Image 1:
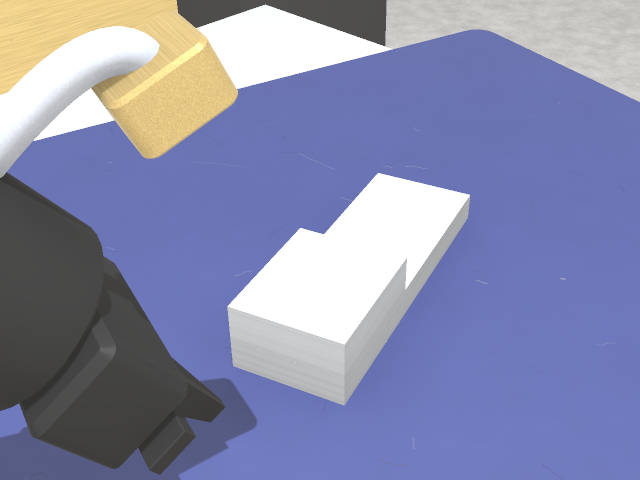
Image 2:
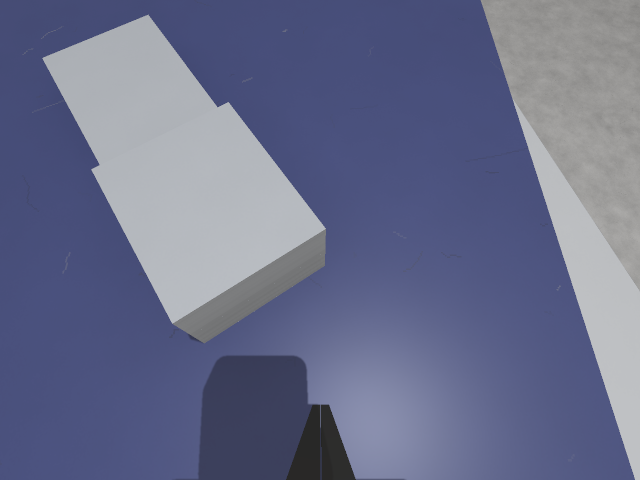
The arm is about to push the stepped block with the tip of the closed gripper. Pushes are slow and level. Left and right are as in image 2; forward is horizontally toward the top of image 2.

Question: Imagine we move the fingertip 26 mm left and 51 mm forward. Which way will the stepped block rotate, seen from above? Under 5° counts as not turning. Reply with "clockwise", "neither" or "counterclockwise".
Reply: neither
